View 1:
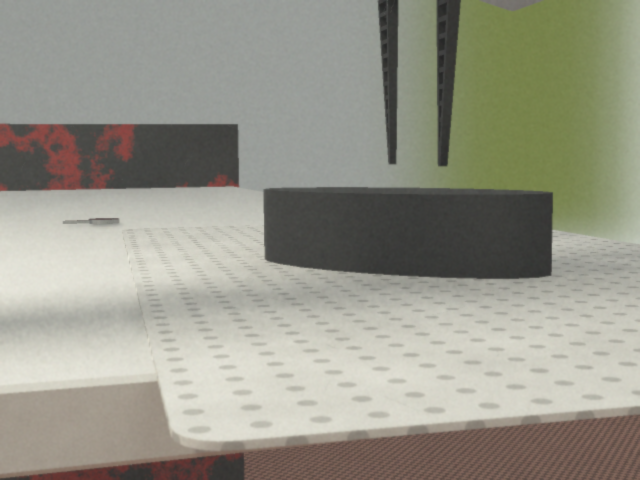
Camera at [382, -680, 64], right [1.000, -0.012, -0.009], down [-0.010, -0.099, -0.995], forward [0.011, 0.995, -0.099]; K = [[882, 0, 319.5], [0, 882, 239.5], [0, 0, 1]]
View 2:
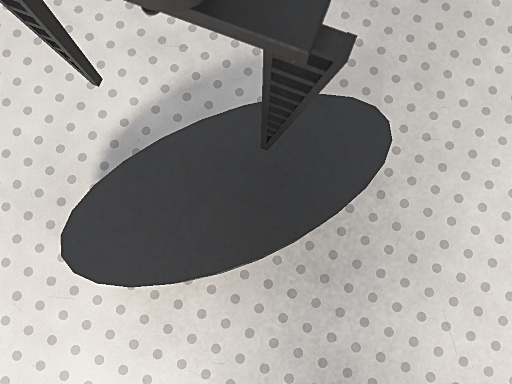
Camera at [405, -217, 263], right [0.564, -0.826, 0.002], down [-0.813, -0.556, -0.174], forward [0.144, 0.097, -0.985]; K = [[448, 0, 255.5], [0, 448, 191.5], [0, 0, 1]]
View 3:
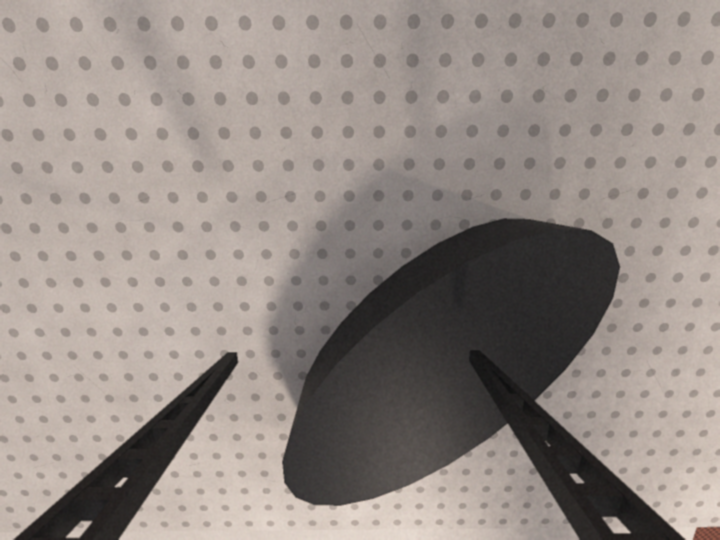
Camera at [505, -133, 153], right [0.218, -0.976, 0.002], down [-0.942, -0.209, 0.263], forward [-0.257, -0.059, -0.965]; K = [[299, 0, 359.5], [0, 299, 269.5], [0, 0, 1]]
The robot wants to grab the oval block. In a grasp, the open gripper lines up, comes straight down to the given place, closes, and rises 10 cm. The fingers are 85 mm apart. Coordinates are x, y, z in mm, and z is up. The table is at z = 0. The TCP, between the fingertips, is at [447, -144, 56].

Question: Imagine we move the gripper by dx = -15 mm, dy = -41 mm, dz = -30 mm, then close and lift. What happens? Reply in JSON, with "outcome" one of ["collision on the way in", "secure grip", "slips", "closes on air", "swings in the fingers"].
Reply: {"outcome": "collision on the way in"}

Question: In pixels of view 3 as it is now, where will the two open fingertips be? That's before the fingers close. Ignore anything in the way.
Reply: [344, 366] and [519, 364]

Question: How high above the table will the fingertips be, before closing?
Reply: 26 mm
